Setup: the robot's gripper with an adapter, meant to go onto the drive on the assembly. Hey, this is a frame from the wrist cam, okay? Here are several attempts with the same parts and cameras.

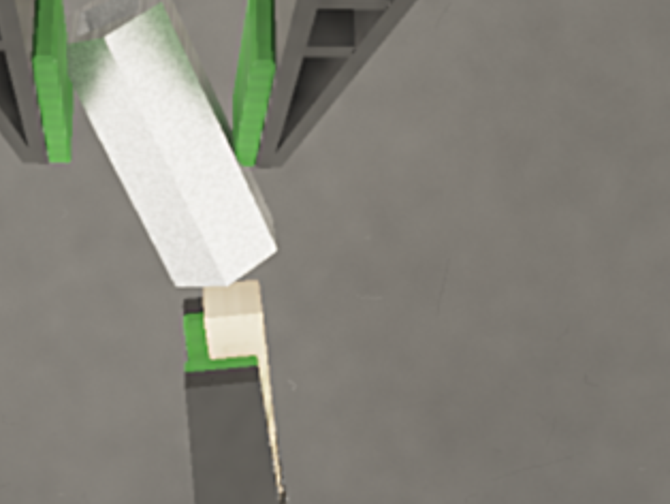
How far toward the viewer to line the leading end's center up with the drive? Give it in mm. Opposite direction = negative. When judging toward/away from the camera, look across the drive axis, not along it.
0.2
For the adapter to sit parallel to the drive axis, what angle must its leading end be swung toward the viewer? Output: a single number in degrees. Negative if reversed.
-2
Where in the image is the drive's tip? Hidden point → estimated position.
[231, 299]
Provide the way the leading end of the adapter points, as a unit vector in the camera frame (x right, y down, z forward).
[0.40, 0.81, 0.42]

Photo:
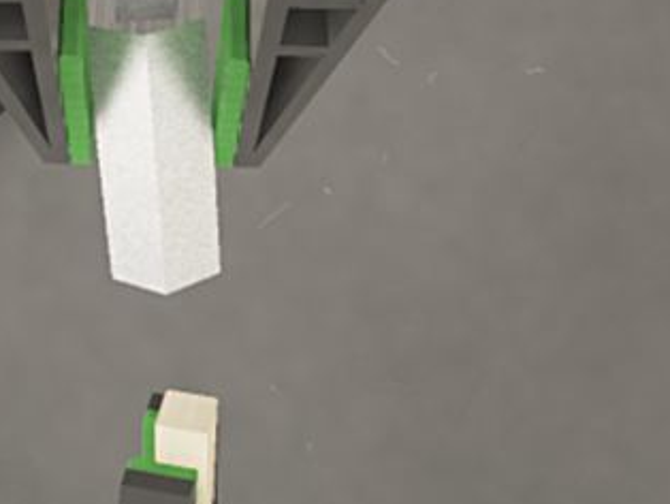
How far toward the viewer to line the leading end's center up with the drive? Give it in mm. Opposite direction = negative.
1.4
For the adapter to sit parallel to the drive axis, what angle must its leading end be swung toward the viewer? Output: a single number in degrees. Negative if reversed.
1
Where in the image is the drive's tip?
[187, 411]
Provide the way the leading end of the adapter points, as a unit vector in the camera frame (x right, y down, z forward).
[0.07, 0.85, 0.52]

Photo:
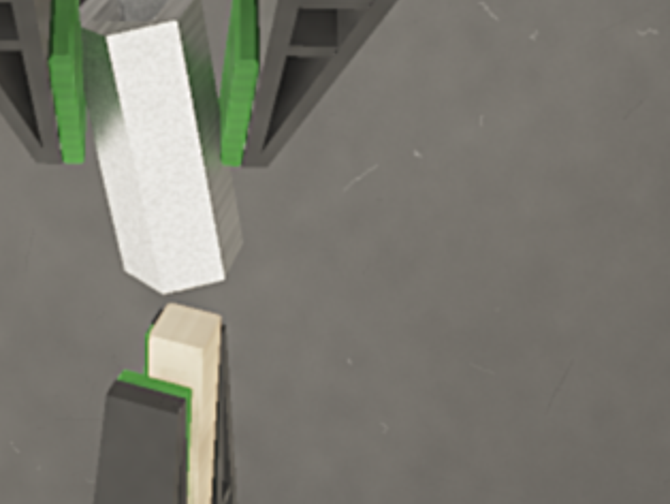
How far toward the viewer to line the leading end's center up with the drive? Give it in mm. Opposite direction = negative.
4.5
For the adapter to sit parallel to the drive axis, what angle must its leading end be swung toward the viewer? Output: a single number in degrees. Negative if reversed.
0
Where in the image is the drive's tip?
[185, 325]
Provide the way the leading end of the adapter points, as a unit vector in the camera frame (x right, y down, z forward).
[0.17, 0.85, 0.50]

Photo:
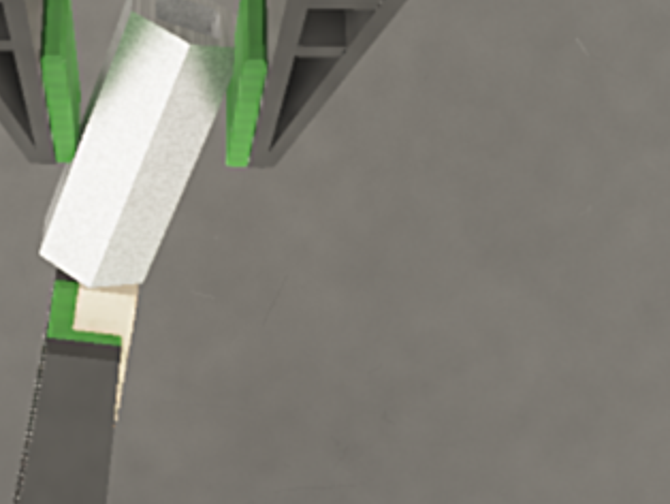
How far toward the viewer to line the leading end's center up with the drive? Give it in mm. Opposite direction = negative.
-0.2
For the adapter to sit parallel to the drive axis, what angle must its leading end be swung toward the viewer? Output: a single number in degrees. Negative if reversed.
0
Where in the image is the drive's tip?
[110, 276]
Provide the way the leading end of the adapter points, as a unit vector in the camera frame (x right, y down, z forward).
[-0.34, 0.80, 0.50]

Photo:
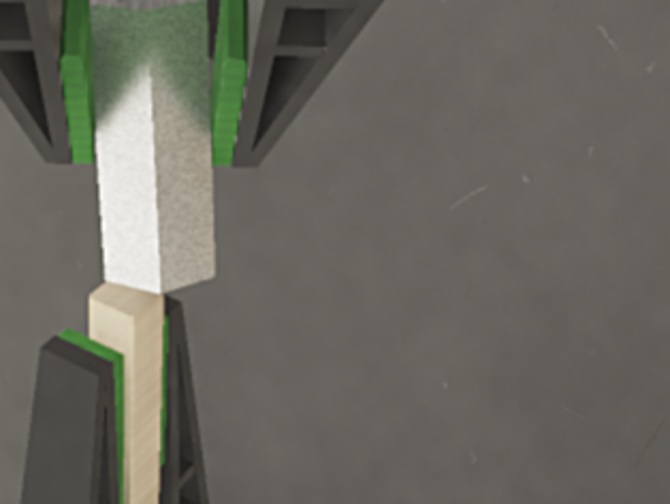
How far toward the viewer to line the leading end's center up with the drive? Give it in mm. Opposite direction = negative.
-2.3
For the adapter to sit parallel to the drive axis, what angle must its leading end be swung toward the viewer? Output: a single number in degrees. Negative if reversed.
-8
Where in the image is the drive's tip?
[126, 293]
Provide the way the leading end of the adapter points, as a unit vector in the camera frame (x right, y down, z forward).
[0.04, 0.92, 0.38]

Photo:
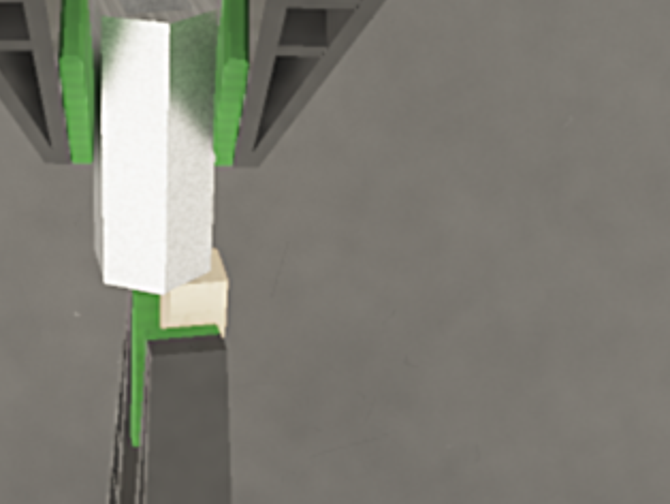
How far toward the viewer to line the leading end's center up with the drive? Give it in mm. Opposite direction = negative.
0.0
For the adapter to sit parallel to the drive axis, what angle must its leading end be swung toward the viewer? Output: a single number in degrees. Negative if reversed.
-2
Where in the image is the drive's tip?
[194, 266]
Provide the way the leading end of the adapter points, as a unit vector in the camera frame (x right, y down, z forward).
[-0.01, 0.88, 0.47]

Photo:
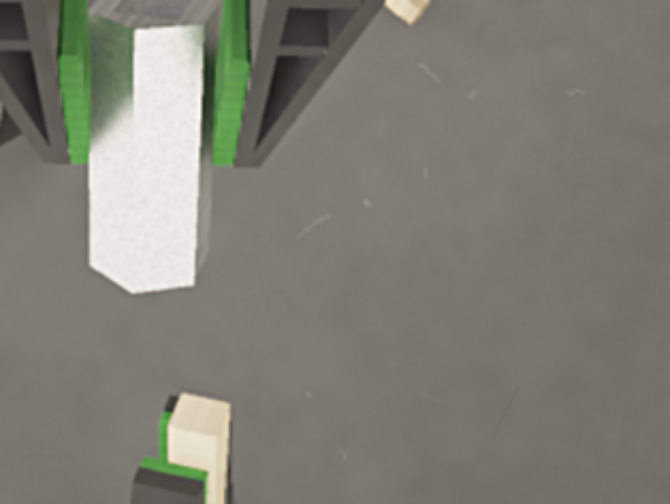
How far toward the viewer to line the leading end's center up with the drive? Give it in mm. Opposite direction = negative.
-3.1
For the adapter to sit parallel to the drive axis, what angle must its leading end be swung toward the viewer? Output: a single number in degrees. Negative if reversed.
0
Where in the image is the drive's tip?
[199, 415]
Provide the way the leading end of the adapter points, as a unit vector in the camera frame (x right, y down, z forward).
[-0.02, 0.86, 0.51]

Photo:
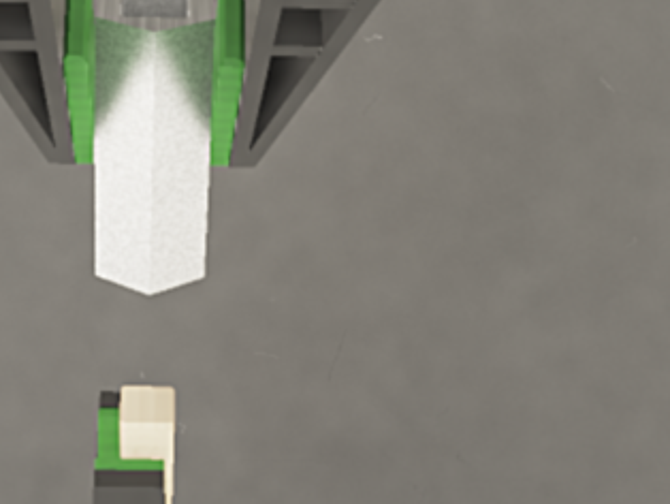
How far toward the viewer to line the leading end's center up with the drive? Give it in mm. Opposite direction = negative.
0.0
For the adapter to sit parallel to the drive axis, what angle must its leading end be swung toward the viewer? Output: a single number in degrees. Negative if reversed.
0
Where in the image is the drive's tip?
[147, 404]
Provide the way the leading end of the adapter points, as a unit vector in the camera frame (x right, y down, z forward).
[-0.02, 0.86, 0.51]
